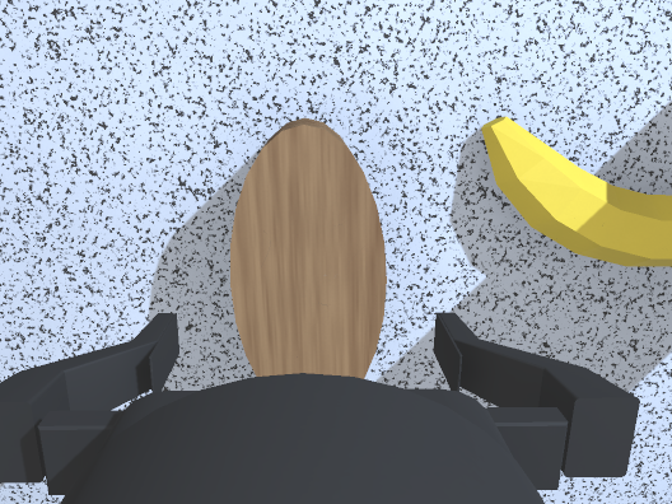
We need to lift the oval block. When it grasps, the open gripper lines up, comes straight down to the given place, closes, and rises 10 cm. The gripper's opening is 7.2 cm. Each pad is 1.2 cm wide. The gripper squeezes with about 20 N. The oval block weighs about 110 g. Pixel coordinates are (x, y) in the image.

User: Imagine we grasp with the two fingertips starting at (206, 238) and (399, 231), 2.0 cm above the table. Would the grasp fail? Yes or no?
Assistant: No
